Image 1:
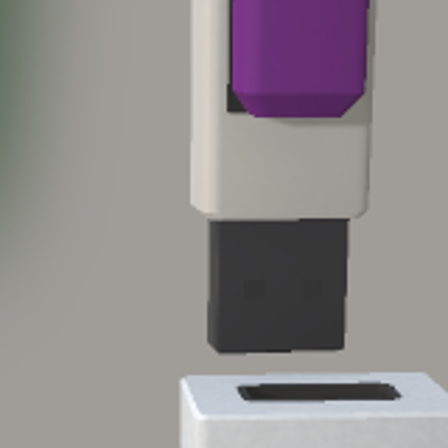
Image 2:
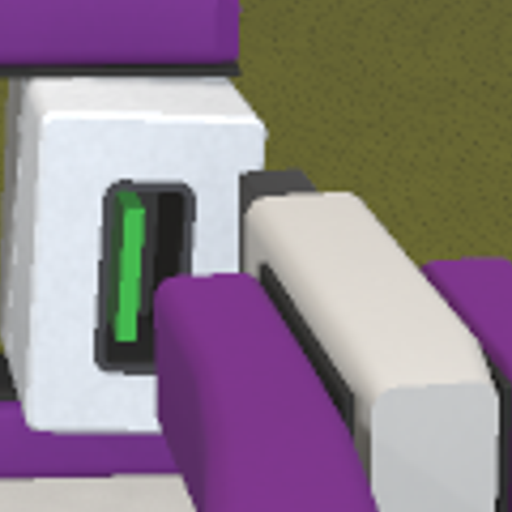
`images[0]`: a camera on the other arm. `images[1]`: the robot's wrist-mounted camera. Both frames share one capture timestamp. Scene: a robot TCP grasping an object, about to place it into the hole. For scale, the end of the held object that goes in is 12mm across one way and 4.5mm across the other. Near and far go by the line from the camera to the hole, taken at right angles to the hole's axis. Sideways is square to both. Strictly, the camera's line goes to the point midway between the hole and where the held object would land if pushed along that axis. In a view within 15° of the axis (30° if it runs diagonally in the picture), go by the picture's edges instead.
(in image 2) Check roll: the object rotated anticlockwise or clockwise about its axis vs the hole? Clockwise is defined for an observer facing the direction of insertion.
Anticlockwise
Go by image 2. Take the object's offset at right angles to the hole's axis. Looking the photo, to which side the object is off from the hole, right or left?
Right
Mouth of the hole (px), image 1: [318, 392]
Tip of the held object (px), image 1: [275, 348]
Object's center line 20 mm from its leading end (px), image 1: [280, 119]
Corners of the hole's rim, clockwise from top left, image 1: [244, 386], [383, 384], [394, 397], [251, 400]
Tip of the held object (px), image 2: [270, 253]
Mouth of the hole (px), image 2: [144, 279]
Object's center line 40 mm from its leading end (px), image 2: [398, 447]
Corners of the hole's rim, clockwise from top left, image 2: [114, 190], [186, 192], [173, 365], [103, 363]
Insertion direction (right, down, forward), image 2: [-0.13, -0.40, 0.91]
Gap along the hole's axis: 2.2 mm
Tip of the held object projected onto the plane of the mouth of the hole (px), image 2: [264, 245]
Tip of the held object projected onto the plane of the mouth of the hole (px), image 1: [275, 372]
